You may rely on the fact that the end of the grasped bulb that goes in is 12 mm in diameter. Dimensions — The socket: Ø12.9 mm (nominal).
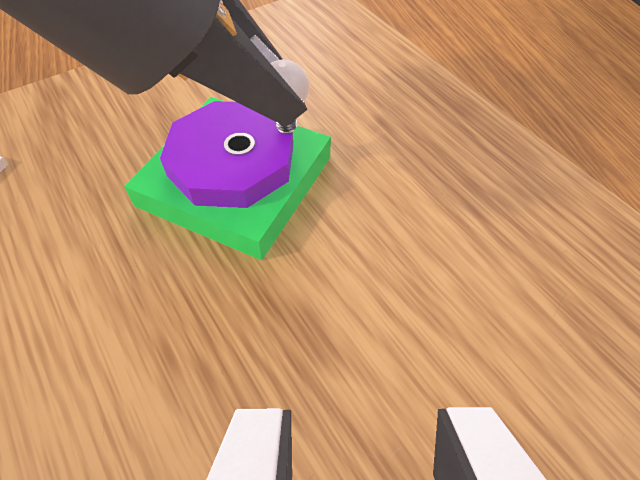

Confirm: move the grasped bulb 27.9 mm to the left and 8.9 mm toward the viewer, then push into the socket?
Yes. It's already straight, so go ahead.
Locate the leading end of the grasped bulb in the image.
(286, 126)
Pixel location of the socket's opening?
(239, 143)
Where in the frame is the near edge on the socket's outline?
(239, 151)
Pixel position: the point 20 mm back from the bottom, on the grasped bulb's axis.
(284, 98)
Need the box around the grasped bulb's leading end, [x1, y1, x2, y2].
[277, 120, 296, 133]
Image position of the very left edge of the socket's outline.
(227, 144)
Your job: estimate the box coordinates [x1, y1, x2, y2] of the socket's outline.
[227, 135, 250, 151]
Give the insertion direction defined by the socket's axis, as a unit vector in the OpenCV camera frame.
[0.00, 0.58, 0.82]
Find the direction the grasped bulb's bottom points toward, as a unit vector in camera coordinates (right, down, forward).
[0.00, 0.58, 0.82]
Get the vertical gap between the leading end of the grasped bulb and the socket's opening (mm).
0.1
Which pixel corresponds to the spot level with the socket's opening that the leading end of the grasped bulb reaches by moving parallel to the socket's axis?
(286, 127)
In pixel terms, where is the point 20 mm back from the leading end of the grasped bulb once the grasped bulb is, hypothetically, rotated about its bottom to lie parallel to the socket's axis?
(284, 98)
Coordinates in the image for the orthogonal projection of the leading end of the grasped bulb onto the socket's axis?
(239, 143)
